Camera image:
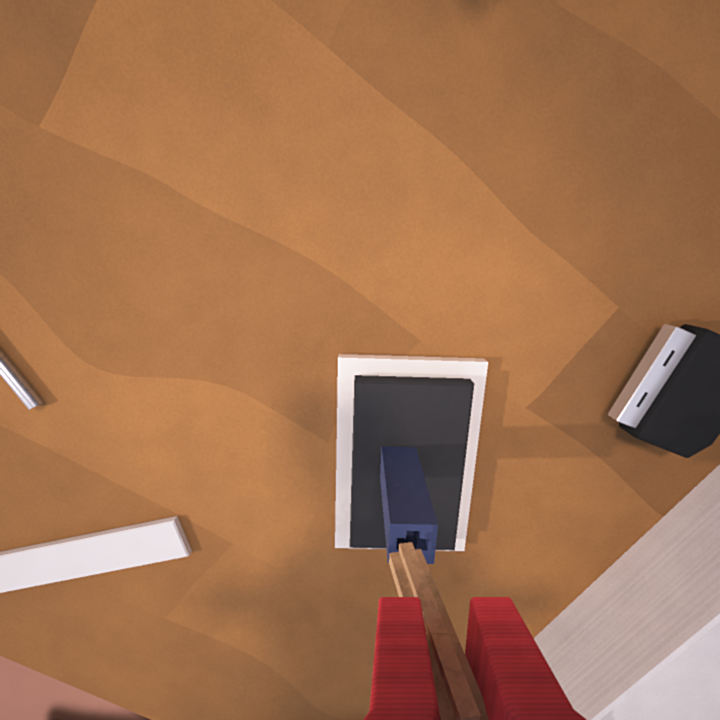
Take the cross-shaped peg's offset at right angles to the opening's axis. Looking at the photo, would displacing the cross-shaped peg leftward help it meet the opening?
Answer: No

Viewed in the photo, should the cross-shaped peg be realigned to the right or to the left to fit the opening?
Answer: Right

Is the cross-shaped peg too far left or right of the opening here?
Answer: left

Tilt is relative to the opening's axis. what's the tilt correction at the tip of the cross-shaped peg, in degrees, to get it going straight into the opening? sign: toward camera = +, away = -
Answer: -3°

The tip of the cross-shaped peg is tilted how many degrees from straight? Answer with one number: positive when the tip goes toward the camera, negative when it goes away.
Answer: +3°

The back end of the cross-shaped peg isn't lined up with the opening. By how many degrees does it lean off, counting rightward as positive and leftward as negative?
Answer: +9°

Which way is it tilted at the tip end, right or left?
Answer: left

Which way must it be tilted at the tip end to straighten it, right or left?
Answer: right

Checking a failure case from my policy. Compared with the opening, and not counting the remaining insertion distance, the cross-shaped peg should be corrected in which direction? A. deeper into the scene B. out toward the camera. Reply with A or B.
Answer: A

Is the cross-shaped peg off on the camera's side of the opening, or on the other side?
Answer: the camera's side
